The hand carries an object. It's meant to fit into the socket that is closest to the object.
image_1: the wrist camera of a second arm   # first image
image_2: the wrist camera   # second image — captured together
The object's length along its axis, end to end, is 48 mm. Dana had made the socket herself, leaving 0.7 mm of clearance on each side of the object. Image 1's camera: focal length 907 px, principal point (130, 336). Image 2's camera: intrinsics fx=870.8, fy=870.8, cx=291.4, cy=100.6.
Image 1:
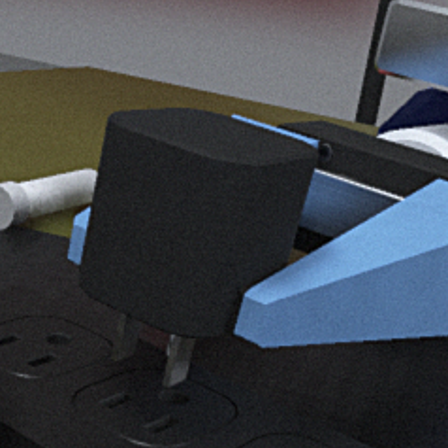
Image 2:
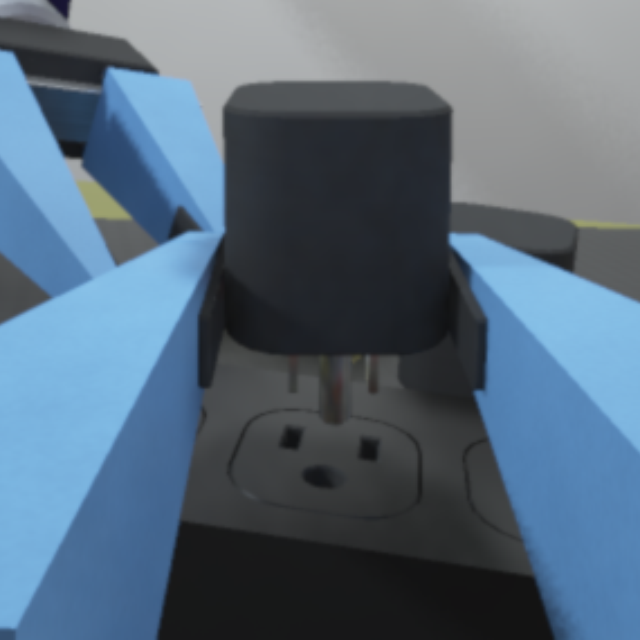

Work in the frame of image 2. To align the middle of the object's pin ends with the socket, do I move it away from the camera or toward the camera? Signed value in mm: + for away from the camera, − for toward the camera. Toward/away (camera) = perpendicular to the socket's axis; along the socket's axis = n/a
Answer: 0.1
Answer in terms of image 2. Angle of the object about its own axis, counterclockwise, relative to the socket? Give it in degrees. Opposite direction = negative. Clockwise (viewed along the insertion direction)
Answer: 7.2
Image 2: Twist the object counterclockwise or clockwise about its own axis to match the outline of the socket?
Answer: Clockwise
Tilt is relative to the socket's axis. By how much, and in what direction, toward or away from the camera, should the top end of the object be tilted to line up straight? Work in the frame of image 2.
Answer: 2.7° away from the camera
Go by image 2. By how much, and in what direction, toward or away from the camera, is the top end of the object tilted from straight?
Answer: 2.7° toward the camera
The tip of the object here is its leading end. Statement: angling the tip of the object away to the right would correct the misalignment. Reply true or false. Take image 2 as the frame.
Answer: false
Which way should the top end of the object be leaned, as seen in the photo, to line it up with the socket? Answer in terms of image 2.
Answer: Right
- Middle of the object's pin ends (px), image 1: (161, 363)
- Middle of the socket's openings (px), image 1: (156, 404)
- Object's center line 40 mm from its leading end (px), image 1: (206, 174)
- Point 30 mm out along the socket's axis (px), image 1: (174, 268)
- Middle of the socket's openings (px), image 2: (327, 457)
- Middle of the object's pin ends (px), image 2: (333, 400)
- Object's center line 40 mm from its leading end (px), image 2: (334, 148)
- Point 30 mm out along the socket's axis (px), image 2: (344, 271)
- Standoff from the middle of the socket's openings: 9.4 mm
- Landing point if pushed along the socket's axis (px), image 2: (328, 458)
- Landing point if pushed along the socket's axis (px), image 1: (155, 404)
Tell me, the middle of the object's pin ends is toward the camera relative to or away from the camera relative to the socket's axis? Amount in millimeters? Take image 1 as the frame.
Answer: Away, 0.1 mm
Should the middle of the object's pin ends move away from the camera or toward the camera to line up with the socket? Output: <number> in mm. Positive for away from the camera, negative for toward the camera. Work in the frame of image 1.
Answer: -0.1
